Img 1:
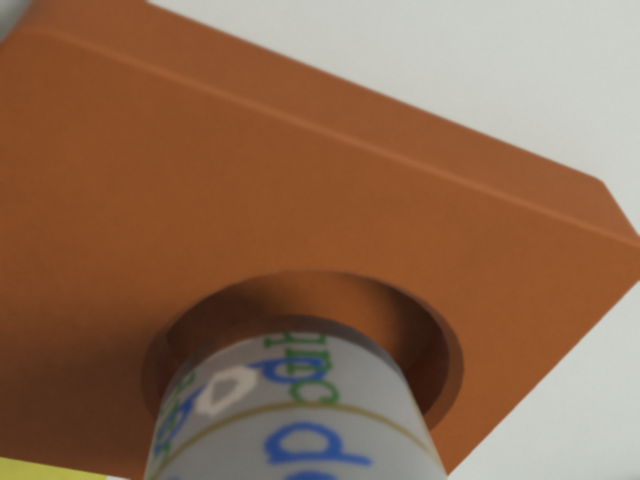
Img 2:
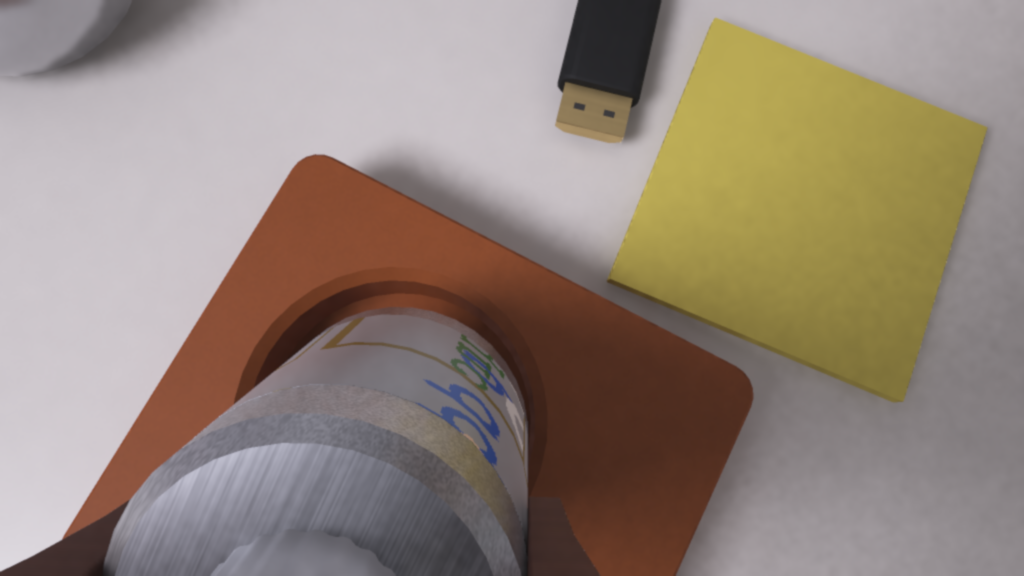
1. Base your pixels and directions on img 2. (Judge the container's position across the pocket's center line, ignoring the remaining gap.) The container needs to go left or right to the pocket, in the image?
Left
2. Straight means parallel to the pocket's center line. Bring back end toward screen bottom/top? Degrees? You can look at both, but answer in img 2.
Toward screen top, 21°
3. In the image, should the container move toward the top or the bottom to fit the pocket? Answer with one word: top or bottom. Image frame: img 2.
top
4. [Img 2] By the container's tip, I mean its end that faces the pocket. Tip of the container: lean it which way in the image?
Left
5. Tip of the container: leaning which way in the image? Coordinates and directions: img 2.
Right
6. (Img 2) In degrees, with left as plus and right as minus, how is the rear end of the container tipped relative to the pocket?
+4°
